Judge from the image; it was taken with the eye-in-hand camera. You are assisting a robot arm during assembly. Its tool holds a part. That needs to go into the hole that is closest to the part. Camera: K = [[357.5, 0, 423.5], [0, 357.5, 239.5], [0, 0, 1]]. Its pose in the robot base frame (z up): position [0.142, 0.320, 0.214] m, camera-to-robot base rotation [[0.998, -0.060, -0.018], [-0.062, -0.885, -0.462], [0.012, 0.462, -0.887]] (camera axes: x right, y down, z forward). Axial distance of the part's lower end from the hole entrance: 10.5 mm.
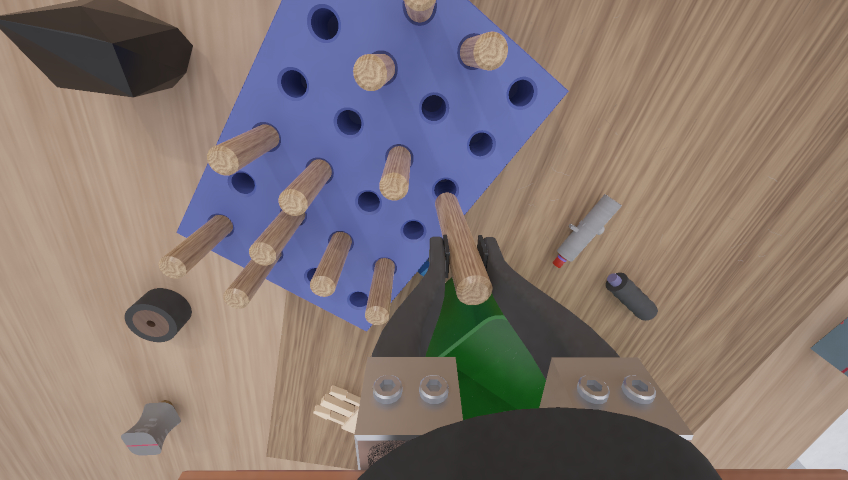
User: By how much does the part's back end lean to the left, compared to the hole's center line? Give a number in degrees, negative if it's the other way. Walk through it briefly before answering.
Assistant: Tip at [446, 202]
50 mm back along its center line: [461, 251]
If it were straight, that would be at [454, 251]
The difference has a component of 6.8 px to the right
At about 2.66 px/mm, that's 6.8 / 2.66 = 2.6 mm
Its back end leans asin(2.6 / 50) = 3° that way, so its tip points to the left
Final answer: -3
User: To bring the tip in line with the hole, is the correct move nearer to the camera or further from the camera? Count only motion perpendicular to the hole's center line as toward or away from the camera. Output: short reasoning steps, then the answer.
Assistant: Tip at [446, 202], hole at [445, 190]
Gap along the axis ≈ 10.5 mm
Pushed straight in, it lands at [444, 195]
Its miss has a component of 4.1 px further from the camera
Scale that way ≈ 1.8 px/mm
Offset = 4.1 / 1.8 = 2.3 mm
Final answer: Nearer
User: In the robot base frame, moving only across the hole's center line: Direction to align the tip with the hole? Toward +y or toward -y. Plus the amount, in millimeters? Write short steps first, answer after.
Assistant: Move to the right ≈ 0.8 mm, along [0.99, 0.14, 0.00]
Move further from the camera ≈ -2.3 mm, along [0.14, -0.99, 0.00]
y: 0.8 × 0.14 + -2.3 × -0.99 = 2.4 mm
Final answer: +y, 2.4 mm
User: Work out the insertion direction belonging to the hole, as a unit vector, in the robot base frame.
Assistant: [0.00, 0.00, -1.00]
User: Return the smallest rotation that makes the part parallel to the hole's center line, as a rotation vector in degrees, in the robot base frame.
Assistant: [0, -3, 0]
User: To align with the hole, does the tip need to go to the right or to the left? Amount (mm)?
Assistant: Right, 0.8 mm
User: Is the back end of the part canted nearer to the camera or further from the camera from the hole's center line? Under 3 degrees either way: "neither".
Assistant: neither
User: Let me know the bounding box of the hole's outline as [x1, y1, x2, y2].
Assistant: [434, 180, 456, 201]
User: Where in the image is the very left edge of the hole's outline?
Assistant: [434, 192]
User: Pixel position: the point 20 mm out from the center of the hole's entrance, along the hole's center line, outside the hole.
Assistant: [448, 205]
